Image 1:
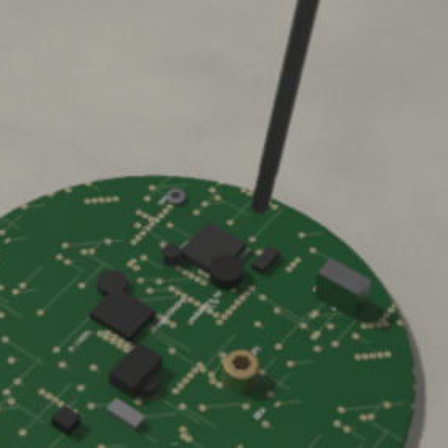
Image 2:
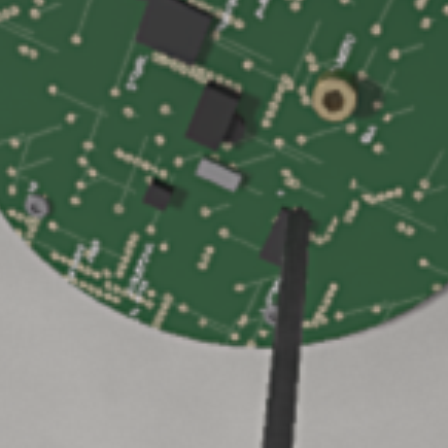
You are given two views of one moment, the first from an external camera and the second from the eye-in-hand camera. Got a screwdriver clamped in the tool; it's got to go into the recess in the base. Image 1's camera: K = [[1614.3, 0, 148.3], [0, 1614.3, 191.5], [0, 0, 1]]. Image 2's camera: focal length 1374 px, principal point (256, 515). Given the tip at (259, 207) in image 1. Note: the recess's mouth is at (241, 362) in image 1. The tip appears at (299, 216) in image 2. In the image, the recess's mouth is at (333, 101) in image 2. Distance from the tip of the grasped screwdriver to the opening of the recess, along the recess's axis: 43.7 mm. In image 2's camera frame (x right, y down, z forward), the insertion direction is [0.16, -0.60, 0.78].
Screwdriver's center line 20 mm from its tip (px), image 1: (277, 131)
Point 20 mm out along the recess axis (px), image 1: (248, 296)
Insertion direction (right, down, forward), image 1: [-0.02, 0.69, 0.73]
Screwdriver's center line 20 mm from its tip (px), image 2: (291, 294)
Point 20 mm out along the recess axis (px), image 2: (318, 151)
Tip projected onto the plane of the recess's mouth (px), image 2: (335, 97)
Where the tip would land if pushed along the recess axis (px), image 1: (243, 360)
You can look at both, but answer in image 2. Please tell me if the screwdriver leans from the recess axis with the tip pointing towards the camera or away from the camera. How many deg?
Towards, 0.9°
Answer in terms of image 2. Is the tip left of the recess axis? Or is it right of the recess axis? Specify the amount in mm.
Right, 0.1 mm
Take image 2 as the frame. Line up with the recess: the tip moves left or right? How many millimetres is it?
Left, 0.1 mm
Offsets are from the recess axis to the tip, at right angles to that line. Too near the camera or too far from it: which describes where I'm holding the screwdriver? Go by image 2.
Too near the camera.
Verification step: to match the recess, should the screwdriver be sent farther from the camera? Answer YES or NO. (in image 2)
YES
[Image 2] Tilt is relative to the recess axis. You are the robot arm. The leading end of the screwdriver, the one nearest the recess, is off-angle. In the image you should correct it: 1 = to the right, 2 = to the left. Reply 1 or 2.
1
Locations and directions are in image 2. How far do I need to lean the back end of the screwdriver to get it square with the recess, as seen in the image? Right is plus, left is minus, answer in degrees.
-5.5°
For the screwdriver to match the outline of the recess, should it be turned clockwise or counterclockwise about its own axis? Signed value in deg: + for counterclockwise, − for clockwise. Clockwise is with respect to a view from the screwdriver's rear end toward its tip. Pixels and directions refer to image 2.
-16.3
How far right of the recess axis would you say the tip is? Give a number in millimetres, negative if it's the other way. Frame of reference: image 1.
0.4
